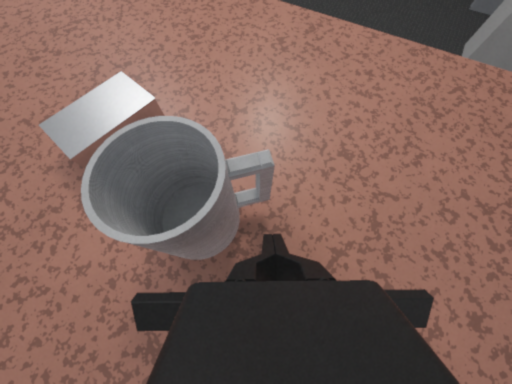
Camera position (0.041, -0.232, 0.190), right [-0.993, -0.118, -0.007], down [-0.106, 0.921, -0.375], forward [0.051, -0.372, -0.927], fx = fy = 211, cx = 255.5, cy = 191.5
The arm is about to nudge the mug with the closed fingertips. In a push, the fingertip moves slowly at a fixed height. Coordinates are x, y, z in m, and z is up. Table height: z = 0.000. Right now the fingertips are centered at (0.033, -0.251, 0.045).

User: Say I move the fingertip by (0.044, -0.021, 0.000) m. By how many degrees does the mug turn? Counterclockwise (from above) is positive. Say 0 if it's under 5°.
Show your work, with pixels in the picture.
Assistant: The push goes from (272, 248) to (212, 211).
In the picture, it goes mostly left.
The center of mass is at (195, 202).
The push's line passes through the center of mass.
Pushing left, through the center of mass, slides it with almost no turn.
Answer: 0

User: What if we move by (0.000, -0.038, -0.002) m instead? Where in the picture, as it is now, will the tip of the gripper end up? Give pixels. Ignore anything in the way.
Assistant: (276, 196)

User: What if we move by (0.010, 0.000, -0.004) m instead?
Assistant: (257, 247)

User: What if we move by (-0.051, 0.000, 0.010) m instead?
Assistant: (357, 256)

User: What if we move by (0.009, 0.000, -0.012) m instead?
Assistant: (259, 249)
